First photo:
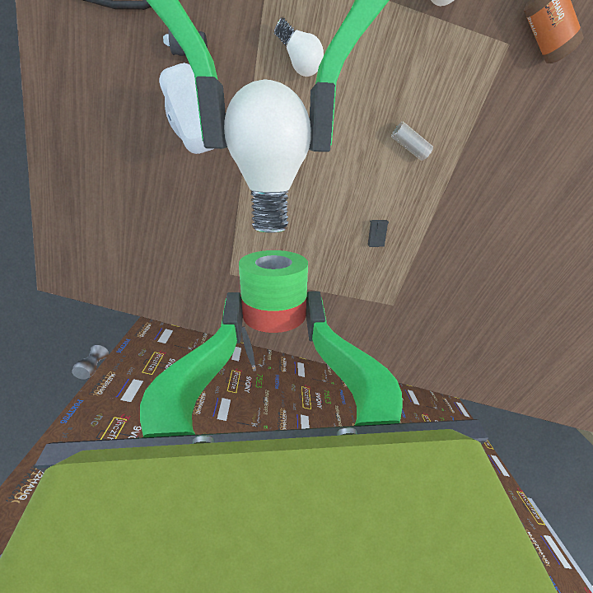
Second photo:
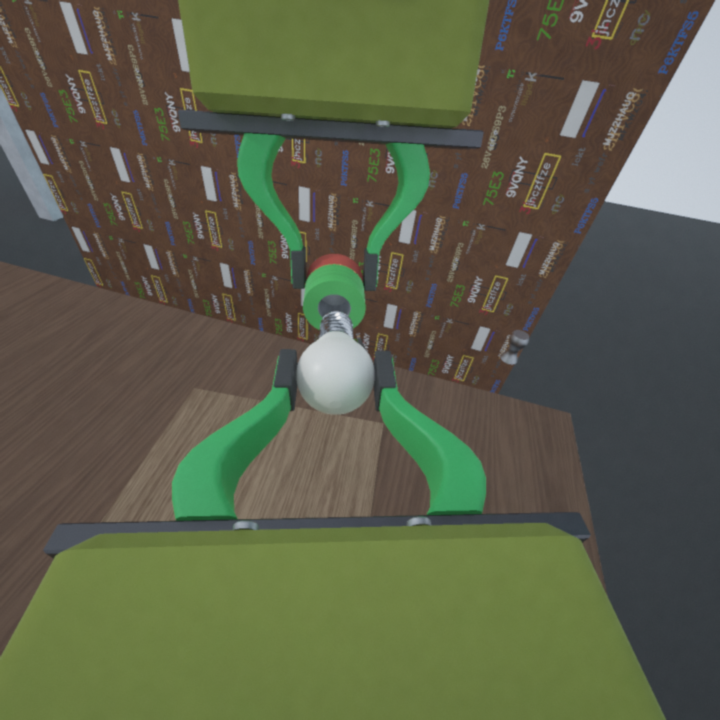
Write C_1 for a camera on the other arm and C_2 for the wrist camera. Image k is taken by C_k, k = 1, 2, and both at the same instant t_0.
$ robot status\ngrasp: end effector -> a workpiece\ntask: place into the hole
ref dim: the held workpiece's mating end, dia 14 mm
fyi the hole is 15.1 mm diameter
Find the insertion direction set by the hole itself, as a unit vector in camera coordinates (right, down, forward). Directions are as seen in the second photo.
[-0.05, -0.69, 0.72]
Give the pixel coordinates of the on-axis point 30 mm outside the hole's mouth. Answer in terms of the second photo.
(333, 351)
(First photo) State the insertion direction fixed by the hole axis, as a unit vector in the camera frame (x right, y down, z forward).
[-0.03, 0.87, 0.50]
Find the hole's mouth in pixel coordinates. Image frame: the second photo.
(334, 308)
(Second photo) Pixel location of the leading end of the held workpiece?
(336, 324)
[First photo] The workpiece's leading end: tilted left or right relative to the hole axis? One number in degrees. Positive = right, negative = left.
0
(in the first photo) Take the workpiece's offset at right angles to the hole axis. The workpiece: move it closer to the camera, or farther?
Farther
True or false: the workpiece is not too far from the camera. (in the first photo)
True
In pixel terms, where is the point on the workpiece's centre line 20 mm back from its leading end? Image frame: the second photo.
(336, 355)
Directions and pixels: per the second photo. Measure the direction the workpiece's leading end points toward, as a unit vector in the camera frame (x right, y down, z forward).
[-0.05, -0.69, 0.72]
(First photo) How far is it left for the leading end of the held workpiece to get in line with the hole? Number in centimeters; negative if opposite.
-0.11
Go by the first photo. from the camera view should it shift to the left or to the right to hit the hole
to the right
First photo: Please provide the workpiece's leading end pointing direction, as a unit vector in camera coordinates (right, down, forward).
[-0.03, 0.87, 0.50]
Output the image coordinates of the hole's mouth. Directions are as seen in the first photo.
(273, 261)
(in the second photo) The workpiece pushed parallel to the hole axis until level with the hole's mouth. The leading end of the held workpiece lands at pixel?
(336, 305)
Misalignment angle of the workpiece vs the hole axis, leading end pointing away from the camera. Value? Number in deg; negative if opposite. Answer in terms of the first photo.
0
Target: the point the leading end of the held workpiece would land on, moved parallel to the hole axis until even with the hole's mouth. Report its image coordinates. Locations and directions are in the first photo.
(271, 263)
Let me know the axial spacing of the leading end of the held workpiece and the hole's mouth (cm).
1.46
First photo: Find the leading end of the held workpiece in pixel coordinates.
(270, 227)
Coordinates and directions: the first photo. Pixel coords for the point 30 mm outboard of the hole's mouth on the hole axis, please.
(272, 183)
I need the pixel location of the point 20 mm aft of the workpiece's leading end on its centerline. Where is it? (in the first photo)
(269, 170)
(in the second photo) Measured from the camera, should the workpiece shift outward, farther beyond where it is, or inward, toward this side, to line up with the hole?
Outward
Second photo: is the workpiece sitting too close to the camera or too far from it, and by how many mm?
too close to the camera, 2.0 mm
